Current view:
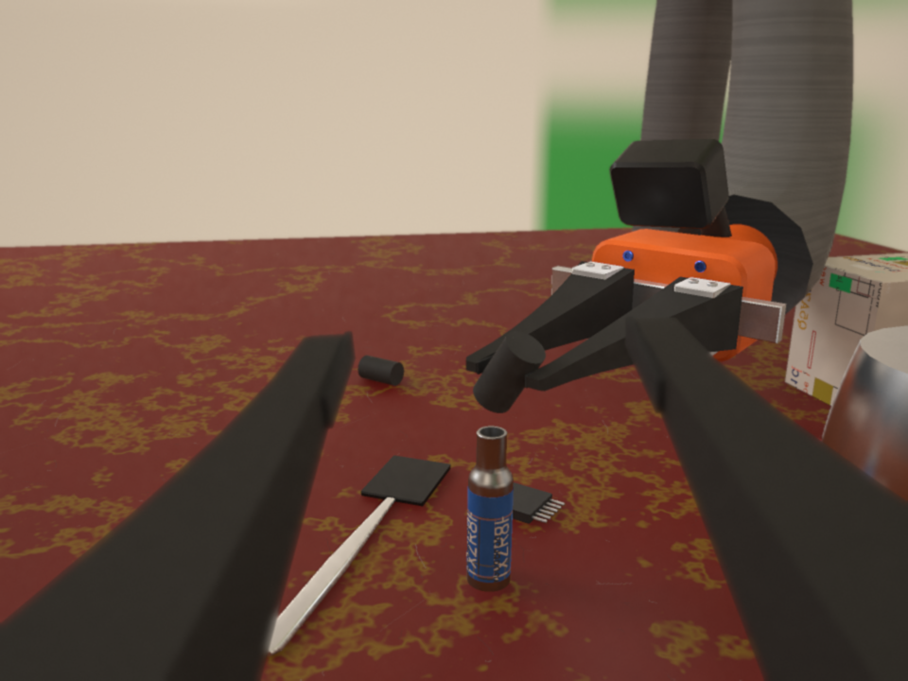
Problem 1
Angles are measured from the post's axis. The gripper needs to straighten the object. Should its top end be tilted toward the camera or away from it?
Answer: away
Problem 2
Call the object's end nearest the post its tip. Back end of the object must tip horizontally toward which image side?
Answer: Left
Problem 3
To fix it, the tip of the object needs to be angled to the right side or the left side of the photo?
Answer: It needs to be angled to the right side.
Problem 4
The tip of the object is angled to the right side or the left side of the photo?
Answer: It is angled to the left side.
